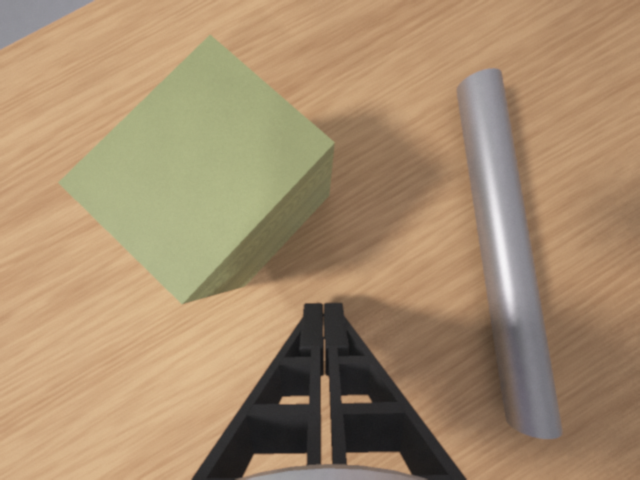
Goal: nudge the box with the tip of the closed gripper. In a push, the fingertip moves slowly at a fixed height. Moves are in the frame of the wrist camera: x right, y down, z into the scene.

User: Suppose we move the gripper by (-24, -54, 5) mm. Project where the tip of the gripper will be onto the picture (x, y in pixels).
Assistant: (274, 203)

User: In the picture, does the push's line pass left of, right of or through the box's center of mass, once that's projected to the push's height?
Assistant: Right of it

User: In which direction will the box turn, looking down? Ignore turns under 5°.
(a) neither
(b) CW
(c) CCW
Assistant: c
